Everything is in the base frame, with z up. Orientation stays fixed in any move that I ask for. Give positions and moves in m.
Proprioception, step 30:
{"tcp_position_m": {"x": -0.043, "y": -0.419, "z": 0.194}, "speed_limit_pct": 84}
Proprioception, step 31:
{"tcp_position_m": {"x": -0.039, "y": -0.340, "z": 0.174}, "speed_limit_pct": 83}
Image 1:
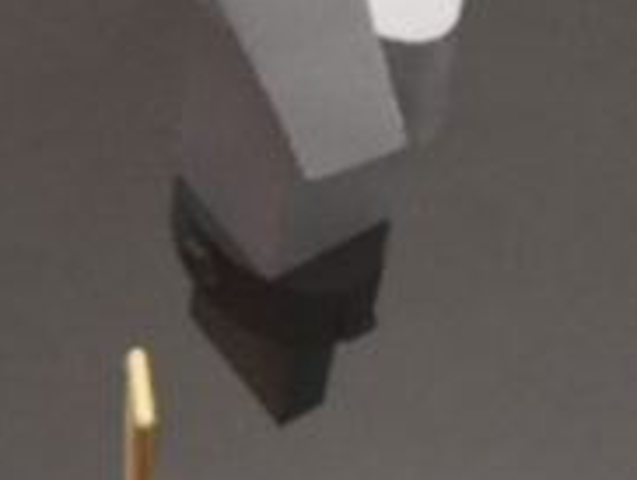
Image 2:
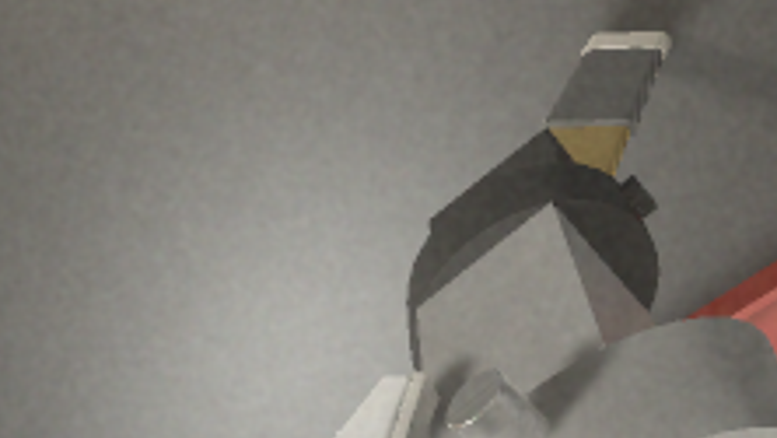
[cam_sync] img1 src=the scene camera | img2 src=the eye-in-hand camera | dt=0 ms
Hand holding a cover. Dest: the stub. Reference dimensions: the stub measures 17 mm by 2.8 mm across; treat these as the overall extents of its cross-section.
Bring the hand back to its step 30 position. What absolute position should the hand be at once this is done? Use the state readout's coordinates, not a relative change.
{"x": -0.043, "y": -0.419, "z": 0.194}
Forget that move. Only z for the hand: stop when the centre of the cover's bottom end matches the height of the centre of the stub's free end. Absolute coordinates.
{"x": -0.039, "y": -0.340, "z": 0.170}
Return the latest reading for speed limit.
83%
